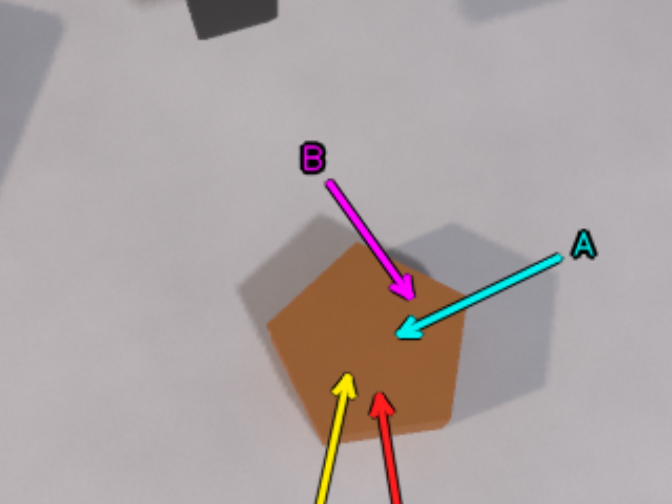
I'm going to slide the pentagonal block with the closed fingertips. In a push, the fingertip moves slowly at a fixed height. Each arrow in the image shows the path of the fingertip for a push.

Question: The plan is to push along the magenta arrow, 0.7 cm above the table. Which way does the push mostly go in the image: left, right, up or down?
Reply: down

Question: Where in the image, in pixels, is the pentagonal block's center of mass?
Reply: (371, 349)

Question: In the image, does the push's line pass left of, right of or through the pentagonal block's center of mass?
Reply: Right of it

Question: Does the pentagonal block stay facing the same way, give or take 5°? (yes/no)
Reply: no
